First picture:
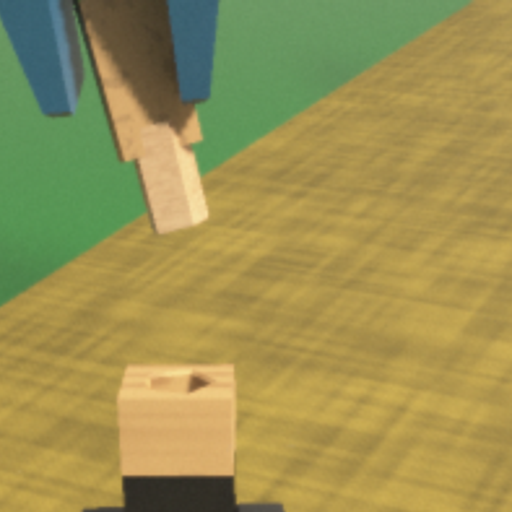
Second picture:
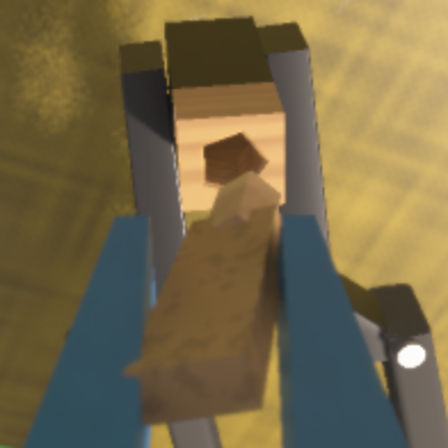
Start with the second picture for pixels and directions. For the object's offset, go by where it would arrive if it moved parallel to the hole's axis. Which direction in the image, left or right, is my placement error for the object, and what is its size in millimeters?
Right, 1 mm

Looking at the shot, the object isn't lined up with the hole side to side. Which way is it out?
Right

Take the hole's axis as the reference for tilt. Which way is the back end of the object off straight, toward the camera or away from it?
Toward the camera, by 7°.

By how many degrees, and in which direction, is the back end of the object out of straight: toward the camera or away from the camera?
7°, toward the camera

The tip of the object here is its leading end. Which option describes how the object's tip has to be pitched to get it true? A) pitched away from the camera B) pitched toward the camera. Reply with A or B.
B

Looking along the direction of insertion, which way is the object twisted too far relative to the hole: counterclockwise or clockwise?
counterclockwise

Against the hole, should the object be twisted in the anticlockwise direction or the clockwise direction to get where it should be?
clockwise

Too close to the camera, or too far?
Too close.

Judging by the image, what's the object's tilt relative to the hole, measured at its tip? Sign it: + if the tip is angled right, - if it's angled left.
12°

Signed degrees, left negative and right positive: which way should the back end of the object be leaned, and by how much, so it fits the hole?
+12°

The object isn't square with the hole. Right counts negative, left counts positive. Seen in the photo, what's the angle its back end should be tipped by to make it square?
-12°
